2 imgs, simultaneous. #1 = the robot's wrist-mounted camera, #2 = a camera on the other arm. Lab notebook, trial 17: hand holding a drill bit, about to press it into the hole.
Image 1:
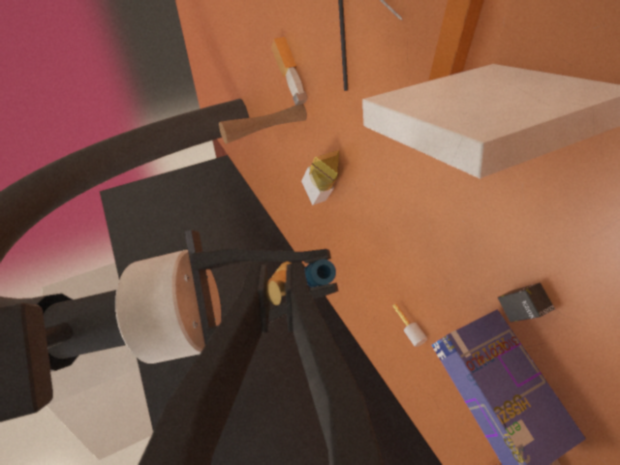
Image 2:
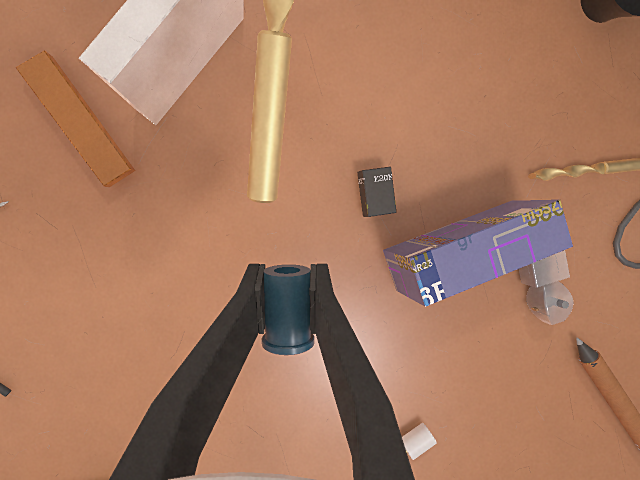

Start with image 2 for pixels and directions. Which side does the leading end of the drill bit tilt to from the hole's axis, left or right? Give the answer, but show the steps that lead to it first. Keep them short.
Leading end at (261, 199)
50 mm back along its center line: (276, 22)
If it were straight, that would be at (257, 27)
The difference has a component of 19.1 px right
At about 3.59 px/mm, that's 19.1 / 3.59 = 5.3 mm
Its back end leans asin(5.3 / 50) = 6° that way, so its leading end points left
So: left
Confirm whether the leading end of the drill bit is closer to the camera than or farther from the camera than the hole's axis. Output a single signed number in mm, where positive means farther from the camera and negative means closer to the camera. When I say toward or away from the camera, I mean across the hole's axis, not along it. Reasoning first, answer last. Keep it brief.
Leading end at (261, 199), hole at (287, 270)
Gap along the axis ≈ 30.4 mm
Pushed straight in, it lands at (264, 293)
Its miss has a component of 22.1 px closer to the camera
Scale that way ≈ 0.79 px/mm
Offset = 22.1 / 0.79 = 28.0 mm
So: -28.0
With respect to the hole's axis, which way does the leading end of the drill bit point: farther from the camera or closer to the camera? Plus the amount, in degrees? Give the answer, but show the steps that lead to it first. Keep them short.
If it were straight, the drill bit would be seen about 84° from end-on
It's seen about 74° from end-on
Its back end leans 84 - 74 = 10° closer to the camera, so its leading end points farther from the camera
So: 10° farther
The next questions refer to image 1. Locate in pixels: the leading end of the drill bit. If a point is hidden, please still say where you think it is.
(287, 269)
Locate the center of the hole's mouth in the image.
(323, 271)
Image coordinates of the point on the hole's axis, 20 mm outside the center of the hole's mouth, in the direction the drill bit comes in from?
(329, 269)
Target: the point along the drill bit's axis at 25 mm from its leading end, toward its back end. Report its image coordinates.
(285, 273)
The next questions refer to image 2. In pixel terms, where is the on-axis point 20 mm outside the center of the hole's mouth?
(286, 219)
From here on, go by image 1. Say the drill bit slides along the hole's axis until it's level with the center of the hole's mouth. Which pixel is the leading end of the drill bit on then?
(282, 272)
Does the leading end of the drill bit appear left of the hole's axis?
yes
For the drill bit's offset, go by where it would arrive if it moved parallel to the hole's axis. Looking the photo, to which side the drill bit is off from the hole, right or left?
Left
